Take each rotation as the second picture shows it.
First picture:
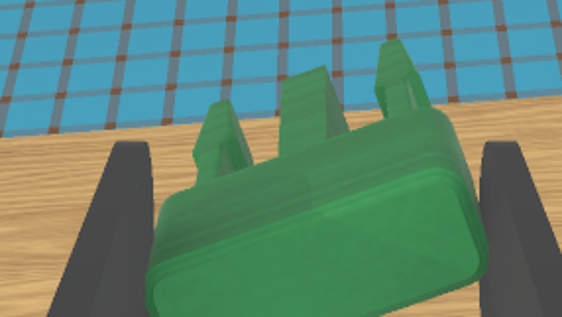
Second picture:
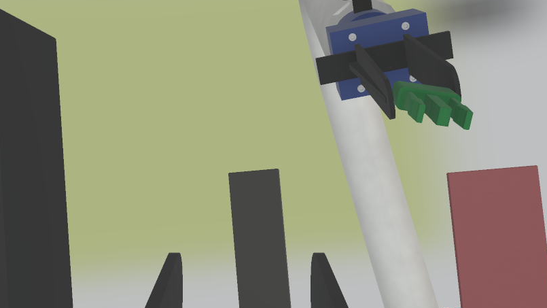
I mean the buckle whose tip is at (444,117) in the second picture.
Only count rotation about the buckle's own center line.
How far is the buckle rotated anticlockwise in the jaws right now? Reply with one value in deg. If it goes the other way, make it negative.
-20

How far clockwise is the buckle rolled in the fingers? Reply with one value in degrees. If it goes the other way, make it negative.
20
